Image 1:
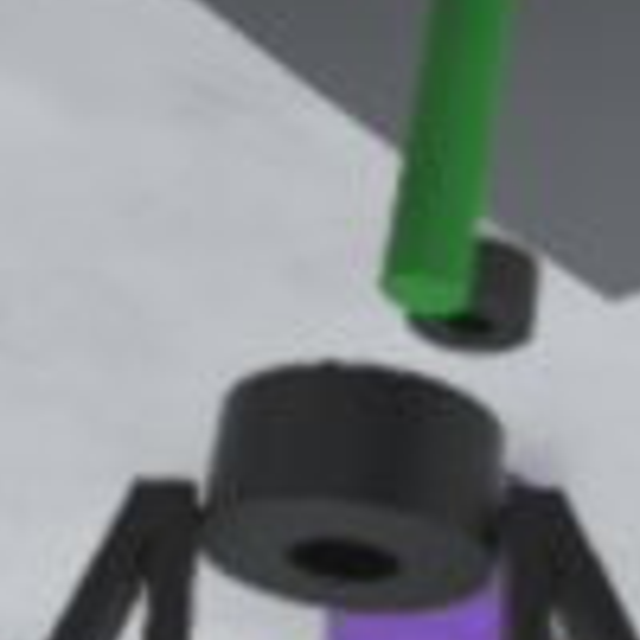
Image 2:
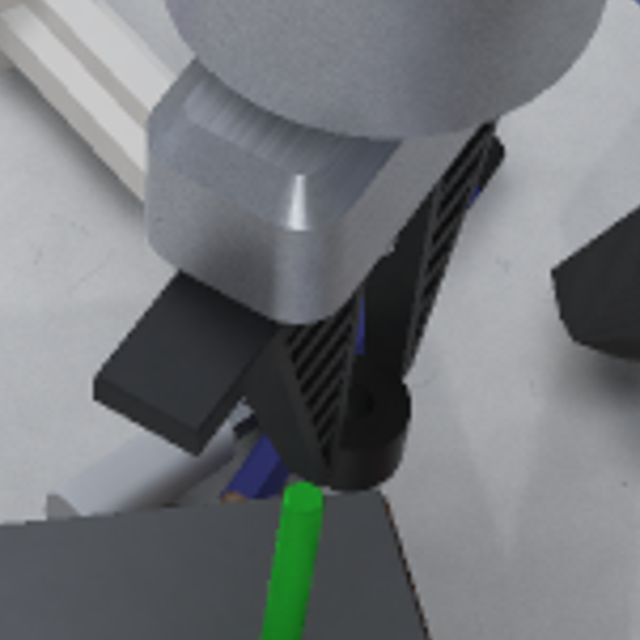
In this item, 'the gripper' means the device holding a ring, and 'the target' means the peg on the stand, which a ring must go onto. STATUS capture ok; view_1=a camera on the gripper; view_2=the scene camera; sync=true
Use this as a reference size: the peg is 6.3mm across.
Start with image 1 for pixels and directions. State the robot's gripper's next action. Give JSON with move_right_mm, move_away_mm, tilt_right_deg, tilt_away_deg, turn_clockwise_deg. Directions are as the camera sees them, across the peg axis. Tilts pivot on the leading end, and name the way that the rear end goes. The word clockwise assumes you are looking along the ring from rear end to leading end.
{"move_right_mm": 2.3, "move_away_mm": 3.6, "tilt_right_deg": -2, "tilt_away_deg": 2, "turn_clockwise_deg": 0}
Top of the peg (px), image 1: (421, 295)
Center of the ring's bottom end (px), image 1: (362, 425)
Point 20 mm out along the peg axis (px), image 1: (379, 542)
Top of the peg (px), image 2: (304, 496)
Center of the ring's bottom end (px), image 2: (342, 443)
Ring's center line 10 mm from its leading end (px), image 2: (350, 402)
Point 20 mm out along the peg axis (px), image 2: (319, 410)
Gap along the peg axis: 13.0 mm
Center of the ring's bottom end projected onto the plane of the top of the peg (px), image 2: (332, 499)
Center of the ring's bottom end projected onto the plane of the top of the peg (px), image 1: (392, 265)
